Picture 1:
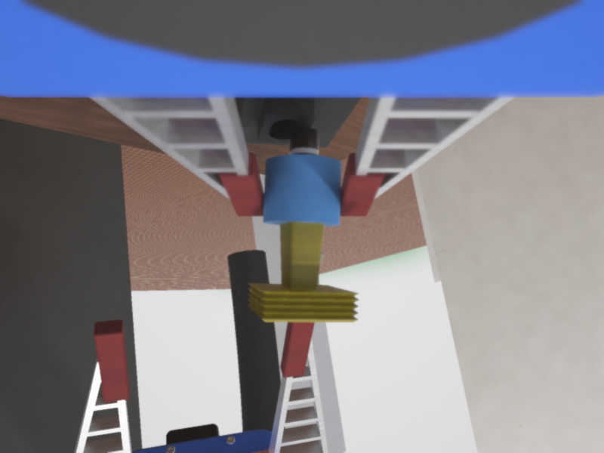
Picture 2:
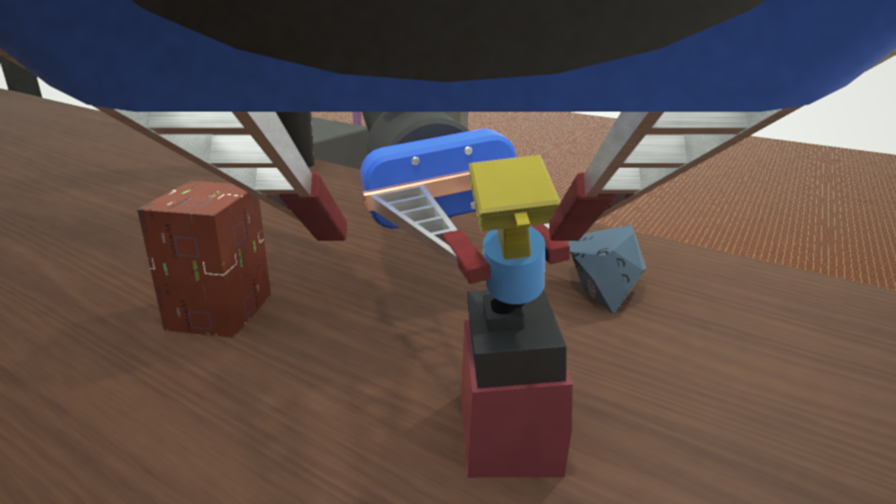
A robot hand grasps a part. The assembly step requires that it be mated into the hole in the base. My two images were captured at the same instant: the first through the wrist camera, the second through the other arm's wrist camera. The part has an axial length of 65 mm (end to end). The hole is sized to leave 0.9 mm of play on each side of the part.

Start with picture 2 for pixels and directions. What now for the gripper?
Swing the part's tail end 12.8° farther from the camera, pivoting on its tip. Move the part 6.1 mm left and 3.1 mm closer to the camera. Then slide it straight in.

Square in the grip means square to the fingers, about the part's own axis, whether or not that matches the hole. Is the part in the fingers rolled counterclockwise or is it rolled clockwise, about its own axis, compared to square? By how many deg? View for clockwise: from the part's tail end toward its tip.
Clockwise, 12.8°

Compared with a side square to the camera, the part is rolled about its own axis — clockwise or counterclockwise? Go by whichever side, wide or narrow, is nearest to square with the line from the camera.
Counterclockwise
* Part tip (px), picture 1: (304, 132)
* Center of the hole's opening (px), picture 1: (285, 129)
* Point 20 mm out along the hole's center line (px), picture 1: (287, 182)
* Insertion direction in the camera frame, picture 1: [-0.04, -0.97, 0.26]
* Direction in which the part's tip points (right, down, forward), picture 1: [0.04, -1.00, 0.05]
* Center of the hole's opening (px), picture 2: (502, 305)
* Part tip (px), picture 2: (515, 298)
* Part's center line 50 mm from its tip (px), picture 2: (512, 210)
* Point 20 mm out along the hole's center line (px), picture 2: (501, 267)
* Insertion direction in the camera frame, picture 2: [0.08, 0.90, 0.42]
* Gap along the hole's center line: 1.6 mm
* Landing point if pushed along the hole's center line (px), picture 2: (515, 301)
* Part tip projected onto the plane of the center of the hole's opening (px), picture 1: (304, 128)

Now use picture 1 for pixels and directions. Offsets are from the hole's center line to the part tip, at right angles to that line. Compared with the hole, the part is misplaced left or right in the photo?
Right

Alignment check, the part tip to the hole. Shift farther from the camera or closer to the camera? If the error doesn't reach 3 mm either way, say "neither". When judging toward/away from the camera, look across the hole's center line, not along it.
neither

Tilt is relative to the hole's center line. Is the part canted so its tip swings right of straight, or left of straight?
Right

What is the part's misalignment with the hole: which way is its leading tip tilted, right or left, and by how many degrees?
Right, 4.6 degrees
